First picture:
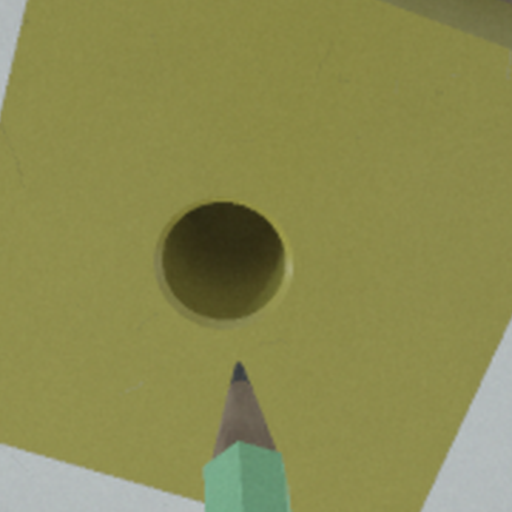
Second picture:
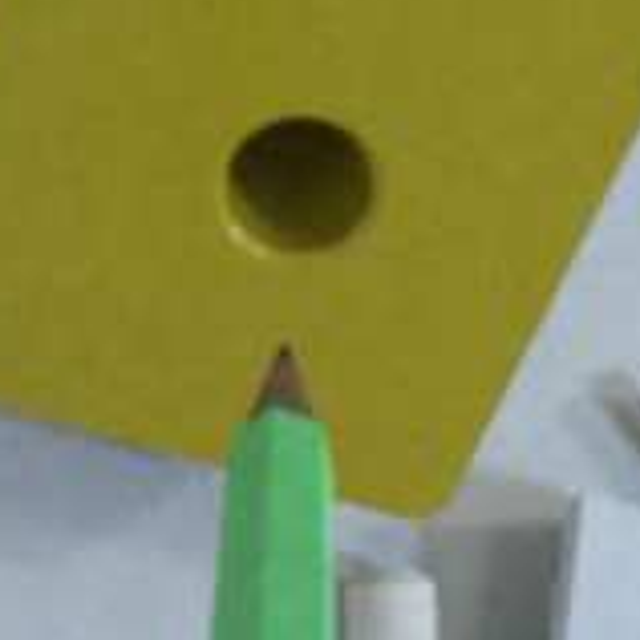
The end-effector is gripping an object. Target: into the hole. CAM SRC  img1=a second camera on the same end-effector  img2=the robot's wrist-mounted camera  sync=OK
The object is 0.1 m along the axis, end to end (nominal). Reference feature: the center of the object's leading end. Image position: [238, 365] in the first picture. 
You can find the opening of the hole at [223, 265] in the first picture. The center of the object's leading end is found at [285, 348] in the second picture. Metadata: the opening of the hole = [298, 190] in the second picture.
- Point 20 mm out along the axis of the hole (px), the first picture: [218, 328]
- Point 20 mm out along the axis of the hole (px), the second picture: [307, 281]
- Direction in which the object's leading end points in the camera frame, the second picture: [0.04, -0.44, 0.90]
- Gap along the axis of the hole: 31.4 mm
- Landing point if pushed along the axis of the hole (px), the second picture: [274, 196]
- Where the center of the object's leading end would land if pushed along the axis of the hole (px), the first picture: [243, 259]
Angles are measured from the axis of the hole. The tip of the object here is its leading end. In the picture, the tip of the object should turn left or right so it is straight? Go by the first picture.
right
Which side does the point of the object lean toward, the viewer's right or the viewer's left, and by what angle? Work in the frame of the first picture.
The viewer's left, 4°
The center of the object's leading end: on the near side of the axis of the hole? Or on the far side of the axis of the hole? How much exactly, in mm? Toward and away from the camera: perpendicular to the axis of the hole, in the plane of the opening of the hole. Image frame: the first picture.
Near side, 0.9 mm
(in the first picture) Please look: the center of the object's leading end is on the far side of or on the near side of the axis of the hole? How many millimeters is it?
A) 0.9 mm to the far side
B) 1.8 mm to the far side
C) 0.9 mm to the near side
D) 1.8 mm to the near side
C
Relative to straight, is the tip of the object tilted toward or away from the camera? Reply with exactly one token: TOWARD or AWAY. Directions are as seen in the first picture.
TOWARD
